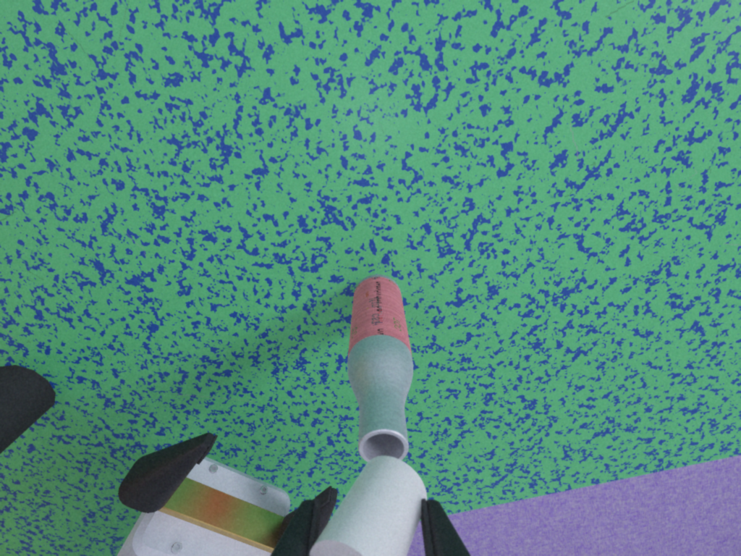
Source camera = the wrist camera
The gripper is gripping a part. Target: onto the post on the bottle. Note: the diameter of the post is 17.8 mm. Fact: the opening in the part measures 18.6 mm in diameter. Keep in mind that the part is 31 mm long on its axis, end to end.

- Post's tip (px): [383, 449]
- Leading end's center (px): [394, 485]
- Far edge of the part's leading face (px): [392, 513]
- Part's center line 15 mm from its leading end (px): [374, 524]
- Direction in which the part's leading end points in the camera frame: [0.42, -0.21, 0.88]
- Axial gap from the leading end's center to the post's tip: 1.4 cm
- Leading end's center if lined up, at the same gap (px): [384, 485]
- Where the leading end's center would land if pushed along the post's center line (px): [391, 449]
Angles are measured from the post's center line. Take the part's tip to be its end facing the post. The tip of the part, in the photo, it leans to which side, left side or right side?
right
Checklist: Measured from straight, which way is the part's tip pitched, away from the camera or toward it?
The tip is pitched 12° away from the camera.
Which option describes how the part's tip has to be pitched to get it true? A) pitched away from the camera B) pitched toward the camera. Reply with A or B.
B
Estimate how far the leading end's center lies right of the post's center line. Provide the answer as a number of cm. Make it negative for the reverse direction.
0.3
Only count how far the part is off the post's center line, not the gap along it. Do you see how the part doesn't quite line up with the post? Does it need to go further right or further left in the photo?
It needs to go further left.
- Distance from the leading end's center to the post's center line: 0.3 cm
